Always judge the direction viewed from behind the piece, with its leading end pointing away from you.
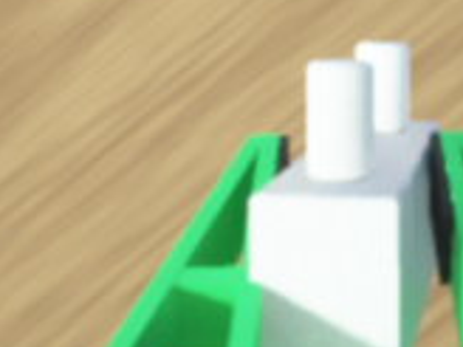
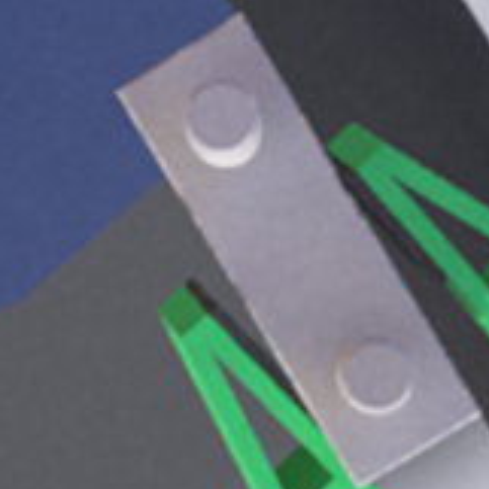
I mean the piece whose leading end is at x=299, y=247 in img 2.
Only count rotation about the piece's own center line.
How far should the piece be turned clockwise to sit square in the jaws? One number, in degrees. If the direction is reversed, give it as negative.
12
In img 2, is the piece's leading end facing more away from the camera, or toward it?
Toward
